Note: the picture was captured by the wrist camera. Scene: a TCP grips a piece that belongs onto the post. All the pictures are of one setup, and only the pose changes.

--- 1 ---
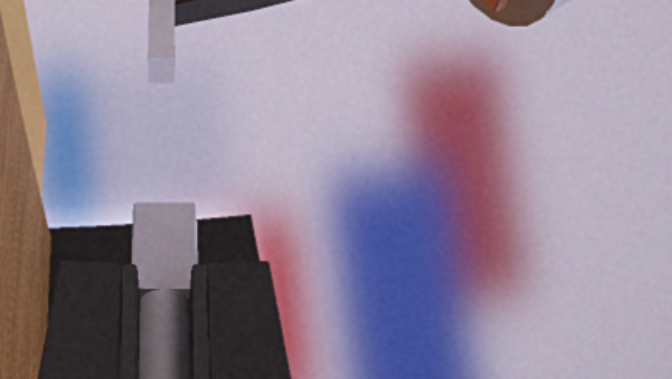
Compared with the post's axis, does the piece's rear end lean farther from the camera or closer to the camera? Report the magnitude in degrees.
0°

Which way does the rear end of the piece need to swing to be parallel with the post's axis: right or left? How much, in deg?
0°

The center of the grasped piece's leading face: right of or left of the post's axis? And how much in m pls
Right, 0.0005 m

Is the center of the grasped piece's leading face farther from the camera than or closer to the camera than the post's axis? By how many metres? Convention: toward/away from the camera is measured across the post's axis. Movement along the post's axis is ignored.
Farther, 0.0068 m

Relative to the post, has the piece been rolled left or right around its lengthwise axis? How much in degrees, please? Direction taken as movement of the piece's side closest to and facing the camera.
0°
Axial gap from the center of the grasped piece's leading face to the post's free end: 0.0233 m

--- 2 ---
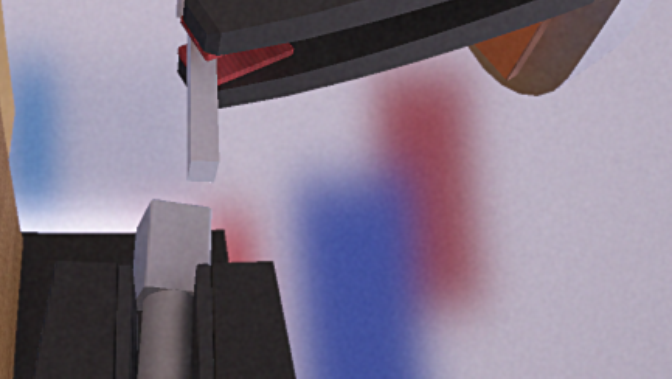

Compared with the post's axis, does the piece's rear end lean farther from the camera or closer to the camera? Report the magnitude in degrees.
Farther, 1°

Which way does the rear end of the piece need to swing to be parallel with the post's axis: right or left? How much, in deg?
Right, 2°

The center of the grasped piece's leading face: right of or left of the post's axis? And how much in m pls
Left, 0.0046 m

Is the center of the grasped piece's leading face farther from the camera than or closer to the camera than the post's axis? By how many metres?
Closer, 0.0003 m

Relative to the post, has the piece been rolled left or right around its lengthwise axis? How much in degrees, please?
Right, 9°
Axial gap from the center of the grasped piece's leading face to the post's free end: 0.0083 m

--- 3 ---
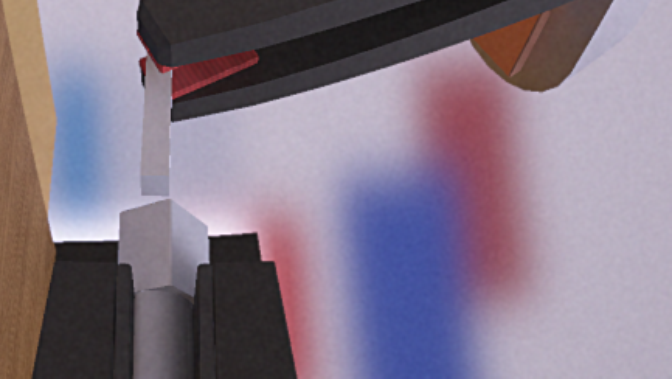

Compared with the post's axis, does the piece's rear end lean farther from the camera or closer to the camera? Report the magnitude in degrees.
0°

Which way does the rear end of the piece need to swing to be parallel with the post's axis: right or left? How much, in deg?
Left, 2°

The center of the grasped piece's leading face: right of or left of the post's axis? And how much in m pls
Right, 0.0017 m

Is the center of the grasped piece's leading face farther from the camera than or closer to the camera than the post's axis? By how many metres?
Farther, 0.0002 m

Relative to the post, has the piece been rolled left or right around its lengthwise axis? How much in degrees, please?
Left, 32°
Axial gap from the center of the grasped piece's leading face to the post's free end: 0.0056 m

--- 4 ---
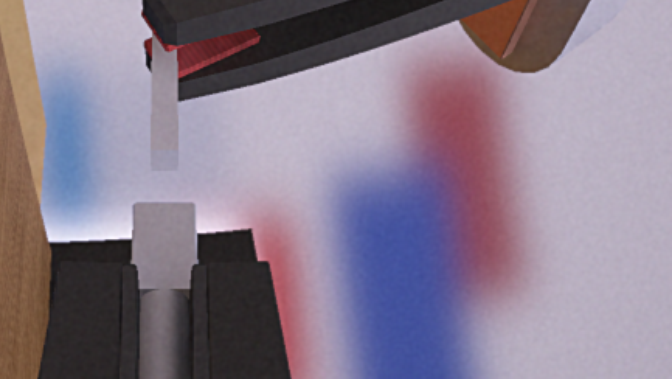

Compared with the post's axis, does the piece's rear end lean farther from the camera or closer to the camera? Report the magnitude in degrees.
0°

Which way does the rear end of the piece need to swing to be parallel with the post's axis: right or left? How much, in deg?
0°

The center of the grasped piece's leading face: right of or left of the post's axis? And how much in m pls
0.0000 m

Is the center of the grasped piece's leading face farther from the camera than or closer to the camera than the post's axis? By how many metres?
0.0000 m

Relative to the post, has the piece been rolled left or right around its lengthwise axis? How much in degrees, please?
0°
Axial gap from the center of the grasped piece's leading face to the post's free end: 0.0104 m

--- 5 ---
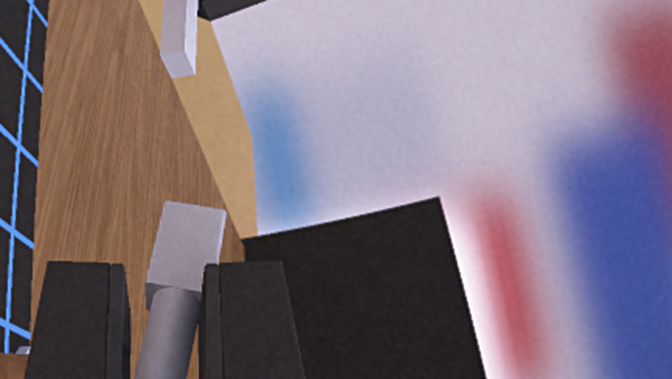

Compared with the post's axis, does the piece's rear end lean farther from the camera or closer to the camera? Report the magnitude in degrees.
Closer, 1°

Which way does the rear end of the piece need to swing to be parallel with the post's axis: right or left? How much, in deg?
Right, 8°

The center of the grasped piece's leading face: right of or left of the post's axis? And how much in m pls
Right, 0.0038 m

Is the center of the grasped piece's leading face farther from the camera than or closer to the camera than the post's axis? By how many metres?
Farther, 0.0025 m

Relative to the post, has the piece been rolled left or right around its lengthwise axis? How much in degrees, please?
Right, 17°
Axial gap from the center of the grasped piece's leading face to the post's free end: 0.0286 m

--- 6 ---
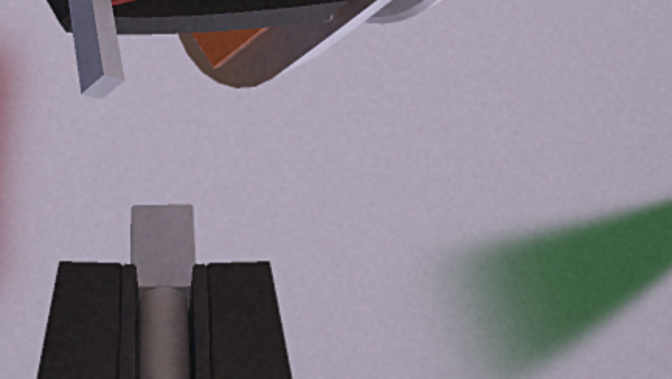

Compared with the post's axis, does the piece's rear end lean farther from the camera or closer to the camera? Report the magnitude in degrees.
Closer, 11°

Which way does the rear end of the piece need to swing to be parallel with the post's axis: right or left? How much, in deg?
Right, 9°

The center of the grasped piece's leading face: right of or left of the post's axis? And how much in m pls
Right, 0.0055 m

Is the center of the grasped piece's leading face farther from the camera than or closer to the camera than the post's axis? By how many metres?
Farther, 0.0009 m

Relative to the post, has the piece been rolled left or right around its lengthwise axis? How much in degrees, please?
Left, 39°
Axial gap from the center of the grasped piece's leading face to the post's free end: 0.0252 m

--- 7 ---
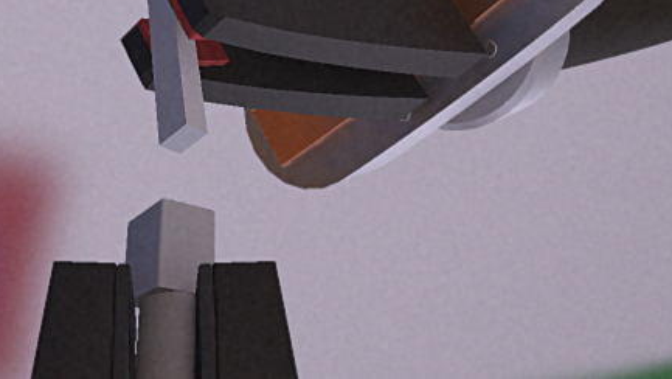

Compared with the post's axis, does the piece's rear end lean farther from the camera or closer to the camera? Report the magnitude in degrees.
Farther, 6°

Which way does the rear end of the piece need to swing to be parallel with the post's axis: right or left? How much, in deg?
Right, 7°

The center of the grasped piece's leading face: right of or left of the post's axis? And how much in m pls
Left, 0.0031 m

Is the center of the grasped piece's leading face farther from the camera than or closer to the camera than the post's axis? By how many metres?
Farther, 0.0035 m

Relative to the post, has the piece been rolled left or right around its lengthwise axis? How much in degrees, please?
Left, 10°
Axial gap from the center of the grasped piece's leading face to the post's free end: 0.0117 m

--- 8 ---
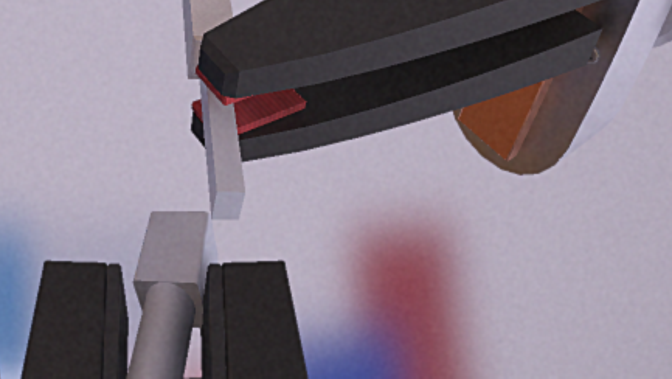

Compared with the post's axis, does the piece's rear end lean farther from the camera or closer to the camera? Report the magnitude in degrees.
Closer, 3°

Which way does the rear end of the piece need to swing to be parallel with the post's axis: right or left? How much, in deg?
Right, 11°

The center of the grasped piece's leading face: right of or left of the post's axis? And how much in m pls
Left, 0.0069 m

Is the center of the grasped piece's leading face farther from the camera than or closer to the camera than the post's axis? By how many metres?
Farther, 0.0030 m

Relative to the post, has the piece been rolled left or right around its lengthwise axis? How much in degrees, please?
Left, 14°
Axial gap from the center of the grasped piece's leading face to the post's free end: 0.0026 m
